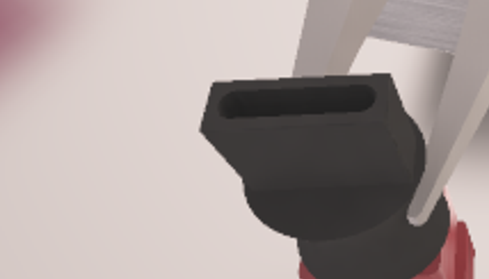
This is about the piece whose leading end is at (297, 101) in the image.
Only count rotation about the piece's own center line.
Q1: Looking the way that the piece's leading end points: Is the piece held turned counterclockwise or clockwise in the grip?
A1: Clockwise

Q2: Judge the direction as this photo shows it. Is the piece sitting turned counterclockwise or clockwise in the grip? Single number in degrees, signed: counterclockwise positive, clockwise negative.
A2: 14
